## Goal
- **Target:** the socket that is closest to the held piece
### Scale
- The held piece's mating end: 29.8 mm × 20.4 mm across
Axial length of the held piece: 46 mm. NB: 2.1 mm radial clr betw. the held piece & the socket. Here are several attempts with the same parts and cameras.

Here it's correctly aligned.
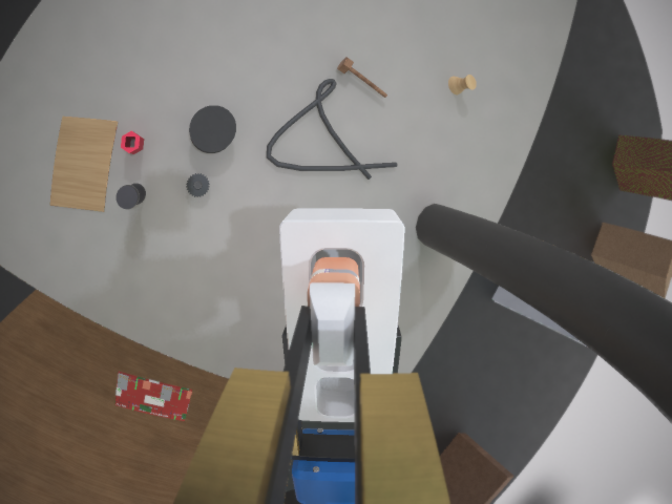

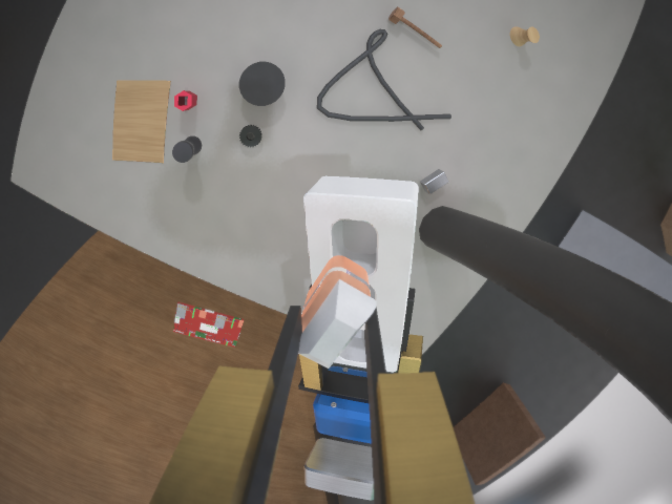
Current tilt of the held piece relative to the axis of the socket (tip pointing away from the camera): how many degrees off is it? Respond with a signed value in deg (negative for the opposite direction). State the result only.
17
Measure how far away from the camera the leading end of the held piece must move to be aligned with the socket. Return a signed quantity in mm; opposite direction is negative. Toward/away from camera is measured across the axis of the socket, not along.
-4.2
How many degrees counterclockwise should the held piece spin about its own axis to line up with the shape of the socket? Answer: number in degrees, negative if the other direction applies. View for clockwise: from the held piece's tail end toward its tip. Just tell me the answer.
32
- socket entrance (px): (353, 249)

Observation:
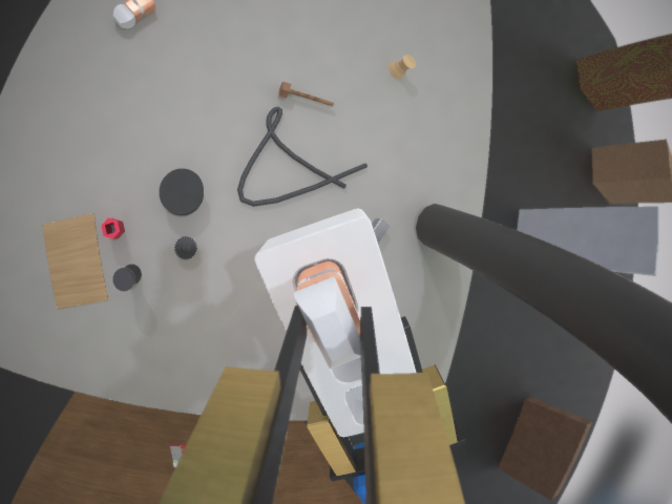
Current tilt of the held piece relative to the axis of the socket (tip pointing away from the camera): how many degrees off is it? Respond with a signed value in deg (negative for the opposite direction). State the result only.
4
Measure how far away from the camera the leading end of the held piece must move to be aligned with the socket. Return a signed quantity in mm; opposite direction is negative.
2.2
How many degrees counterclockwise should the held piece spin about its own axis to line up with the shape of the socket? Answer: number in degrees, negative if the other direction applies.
-3
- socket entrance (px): (326, 295)

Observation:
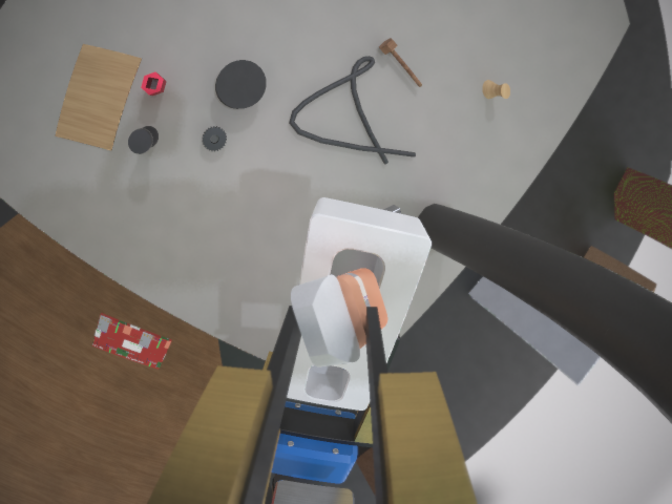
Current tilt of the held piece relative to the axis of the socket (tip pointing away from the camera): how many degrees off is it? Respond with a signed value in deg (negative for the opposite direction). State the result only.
19
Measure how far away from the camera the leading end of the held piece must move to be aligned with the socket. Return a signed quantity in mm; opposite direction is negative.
-4.2
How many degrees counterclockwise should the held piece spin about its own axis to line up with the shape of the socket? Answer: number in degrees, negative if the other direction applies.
-37
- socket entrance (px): (353, 282)

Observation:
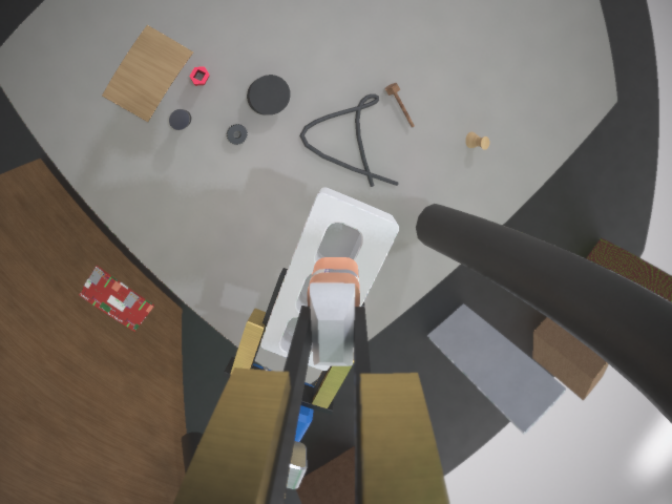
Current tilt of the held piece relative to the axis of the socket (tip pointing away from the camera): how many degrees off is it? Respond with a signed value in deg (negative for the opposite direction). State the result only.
0
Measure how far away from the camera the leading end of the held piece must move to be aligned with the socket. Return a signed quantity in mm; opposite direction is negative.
2.4
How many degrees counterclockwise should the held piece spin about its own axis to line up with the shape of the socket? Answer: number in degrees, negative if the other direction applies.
-23
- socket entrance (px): (338, 249)

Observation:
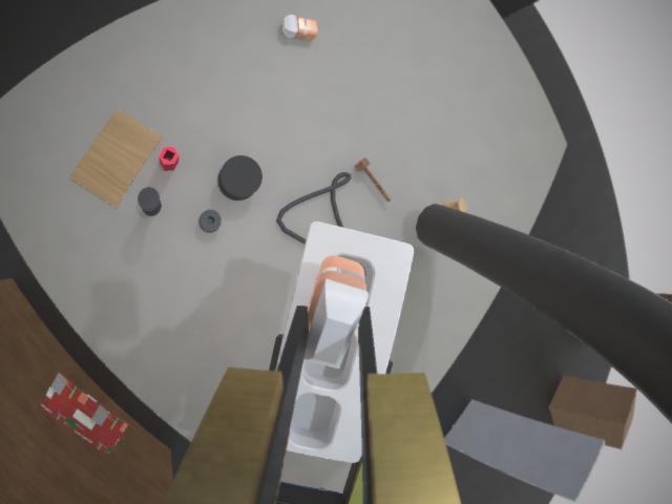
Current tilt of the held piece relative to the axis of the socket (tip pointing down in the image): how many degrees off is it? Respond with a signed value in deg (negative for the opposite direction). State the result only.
-24
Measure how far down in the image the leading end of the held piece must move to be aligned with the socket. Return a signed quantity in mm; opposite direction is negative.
1.5
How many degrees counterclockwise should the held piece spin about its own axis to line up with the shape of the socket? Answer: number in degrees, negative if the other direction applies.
4
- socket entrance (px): (346, 288)

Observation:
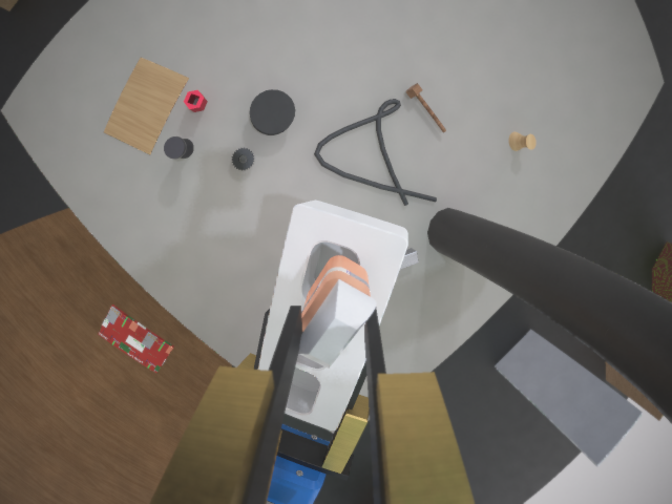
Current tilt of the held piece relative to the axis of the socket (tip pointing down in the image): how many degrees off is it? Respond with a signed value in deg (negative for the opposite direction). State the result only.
-5
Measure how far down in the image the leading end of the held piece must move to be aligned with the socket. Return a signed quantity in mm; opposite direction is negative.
-1.7
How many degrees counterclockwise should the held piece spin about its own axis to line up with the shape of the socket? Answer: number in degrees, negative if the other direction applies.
16
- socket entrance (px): (328, 278)
